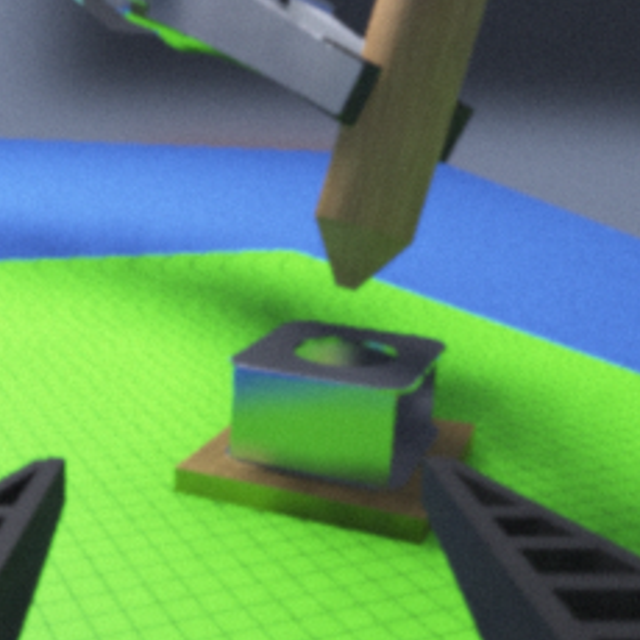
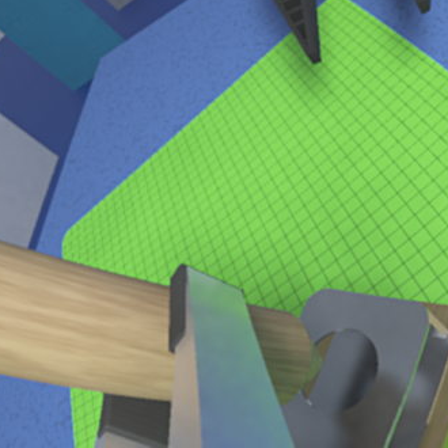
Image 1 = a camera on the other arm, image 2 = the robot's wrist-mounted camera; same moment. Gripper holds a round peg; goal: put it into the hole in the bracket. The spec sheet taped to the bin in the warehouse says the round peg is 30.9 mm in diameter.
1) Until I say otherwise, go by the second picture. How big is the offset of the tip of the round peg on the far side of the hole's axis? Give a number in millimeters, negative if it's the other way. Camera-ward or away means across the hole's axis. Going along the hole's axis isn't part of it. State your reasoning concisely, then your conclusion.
The second picture: tip at (315, 363), hole at (337, 369)
The first picture: tip at (345, 289), hole at (346, 351)
Let g be the gap along the axis, d the offset away from the second picture's camera, and s the offset downward in the second picture
s ≈ 1.8 mm
In the second picture it looks 7.6 mm out along the axis: 0.53 g + 0.85 d - 0.01 s = 7.6
In the first picture it looks 18.7 mm out along the axis: 0.96 g - 0.12 d + 0.24 s = 18.7
Solving: g = 18.7 mm, d = -2.7 mm
Answer: -2.7
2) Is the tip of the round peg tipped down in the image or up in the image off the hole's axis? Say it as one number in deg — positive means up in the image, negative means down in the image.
15
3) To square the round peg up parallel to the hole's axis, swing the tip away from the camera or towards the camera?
away
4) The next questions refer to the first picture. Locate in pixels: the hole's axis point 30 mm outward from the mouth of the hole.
(352, 253)
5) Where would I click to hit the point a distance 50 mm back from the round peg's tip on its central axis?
(393, 128)
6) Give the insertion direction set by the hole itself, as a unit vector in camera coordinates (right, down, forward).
[-0.04, 0.98, 0.20]
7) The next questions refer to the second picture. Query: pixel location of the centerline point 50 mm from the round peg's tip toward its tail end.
(188, 347)
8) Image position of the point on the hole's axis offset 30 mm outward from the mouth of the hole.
(294, 345)
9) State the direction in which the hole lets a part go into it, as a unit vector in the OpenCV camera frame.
[0.67, 0.57, 0.47]
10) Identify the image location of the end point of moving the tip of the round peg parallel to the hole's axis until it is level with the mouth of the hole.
(340, 377)
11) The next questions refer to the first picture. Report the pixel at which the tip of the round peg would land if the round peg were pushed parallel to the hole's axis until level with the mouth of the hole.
(341, 349)
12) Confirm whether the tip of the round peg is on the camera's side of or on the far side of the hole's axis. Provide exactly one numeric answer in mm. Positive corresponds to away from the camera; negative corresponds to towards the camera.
2.8
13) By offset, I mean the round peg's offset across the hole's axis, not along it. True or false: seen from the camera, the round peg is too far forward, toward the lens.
False
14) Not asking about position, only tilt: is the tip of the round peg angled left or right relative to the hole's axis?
left
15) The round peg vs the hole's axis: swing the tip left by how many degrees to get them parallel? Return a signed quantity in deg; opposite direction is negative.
-13
